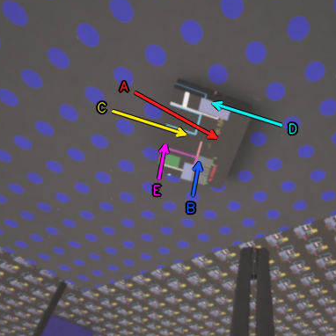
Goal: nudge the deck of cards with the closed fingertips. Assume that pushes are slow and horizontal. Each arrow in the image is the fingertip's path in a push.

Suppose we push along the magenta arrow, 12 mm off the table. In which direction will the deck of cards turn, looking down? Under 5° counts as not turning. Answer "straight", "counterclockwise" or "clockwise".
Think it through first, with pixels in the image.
The push goes from [158, 178] to [165, 145].
In the image, it goes mostly up.
The center of mass is at [202, 140].
The push's line passes left of the center of mass.
Pushing up, left of the center of mass, turns it clockwise.
Answer: clockwise
